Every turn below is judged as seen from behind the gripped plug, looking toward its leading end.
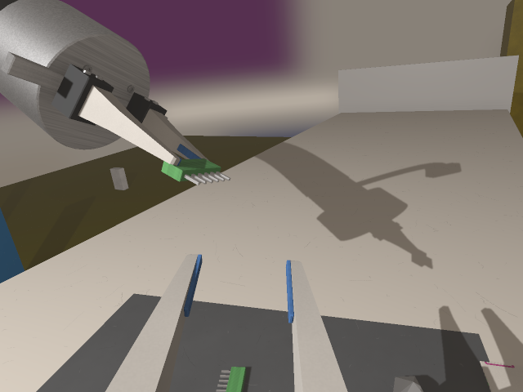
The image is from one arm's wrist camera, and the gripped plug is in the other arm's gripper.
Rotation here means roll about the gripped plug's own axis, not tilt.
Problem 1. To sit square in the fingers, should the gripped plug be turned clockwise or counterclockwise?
counterclockwise

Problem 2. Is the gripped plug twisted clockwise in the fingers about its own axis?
yes
